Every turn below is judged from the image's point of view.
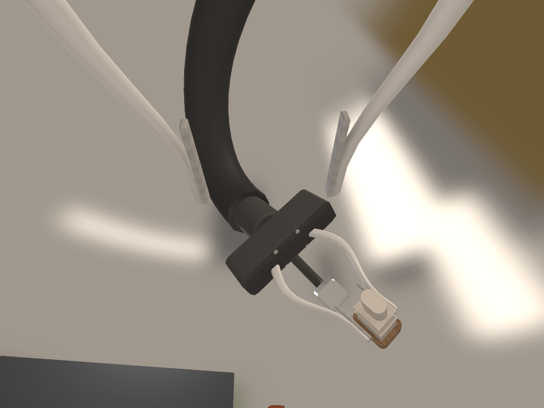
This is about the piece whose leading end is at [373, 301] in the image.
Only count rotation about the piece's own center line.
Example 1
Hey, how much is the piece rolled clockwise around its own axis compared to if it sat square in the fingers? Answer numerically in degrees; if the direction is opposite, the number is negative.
0
